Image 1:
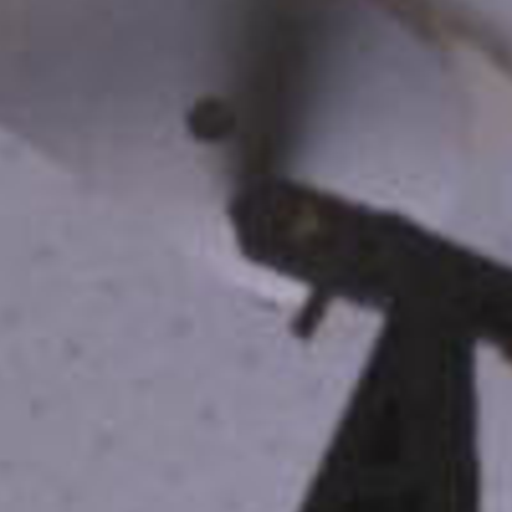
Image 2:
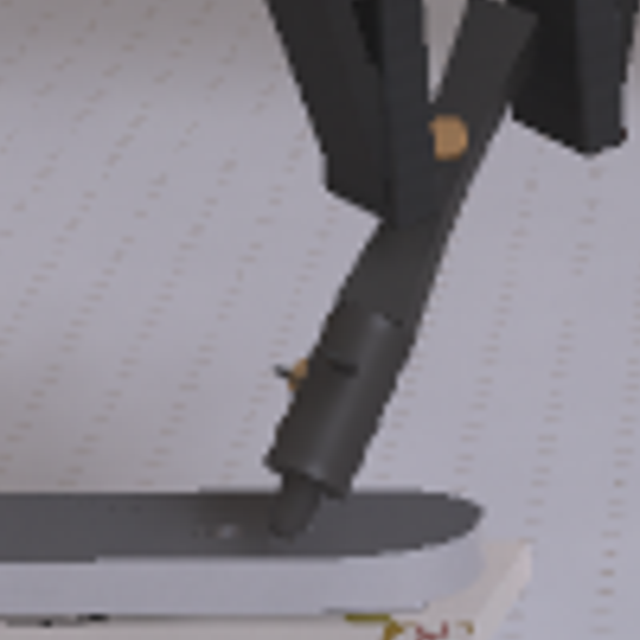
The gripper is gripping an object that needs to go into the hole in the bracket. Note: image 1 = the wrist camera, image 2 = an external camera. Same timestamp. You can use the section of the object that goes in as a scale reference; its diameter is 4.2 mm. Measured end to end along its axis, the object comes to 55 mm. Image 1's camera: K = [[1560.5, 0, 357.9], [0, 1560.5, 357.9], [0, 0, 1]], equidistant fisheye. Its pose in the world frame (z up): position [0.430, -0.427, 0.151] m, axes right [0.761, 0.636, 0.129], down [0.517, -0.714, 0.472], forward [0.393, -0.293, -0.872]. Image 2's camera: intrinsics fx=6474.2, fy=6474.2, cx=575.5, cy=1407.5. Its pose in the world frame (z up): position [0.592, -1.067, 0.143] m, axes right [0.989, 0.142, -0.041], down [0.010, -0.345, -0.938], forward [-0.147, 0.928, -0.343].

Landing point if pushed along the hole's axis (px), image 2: (281, 543)
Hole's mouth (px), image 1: (210, 121)
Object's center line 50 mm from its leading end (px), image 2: (489, 59)
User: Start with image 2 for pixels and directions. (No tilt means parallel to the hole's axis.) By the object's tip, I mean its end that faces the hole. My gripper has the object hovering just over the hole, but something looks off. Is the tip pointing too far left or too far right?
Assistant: Too far left.
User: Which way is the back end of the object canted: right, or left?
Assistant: It's canted right.
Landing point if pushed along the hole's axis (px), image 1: (236, 205)
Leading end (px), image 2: (280, 535)
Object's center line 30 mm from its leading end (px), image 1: (452, 288)
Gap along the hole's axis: 0.8 mm
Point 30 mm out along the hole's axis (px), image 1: (226, 249)
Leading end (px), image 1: (237, 209)
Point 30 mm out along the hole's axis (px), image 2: (196, 220)
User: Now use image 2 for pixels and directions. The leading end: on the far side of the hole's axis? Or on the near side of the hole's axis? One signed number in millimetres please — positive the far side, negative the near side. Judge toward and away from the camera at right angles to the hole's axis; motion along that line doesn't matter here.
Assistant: -6.8
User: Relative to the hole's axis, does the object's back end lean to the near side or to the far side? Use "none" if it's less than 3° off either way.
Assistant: Far side
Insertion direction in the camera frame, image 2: [0.04, 0.94, 0.34]
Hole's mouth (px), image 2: (215, 532)
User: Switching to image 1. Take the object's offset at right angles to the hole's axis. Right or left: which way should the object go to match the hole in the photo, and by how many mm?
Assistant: Left, 1.4 mm
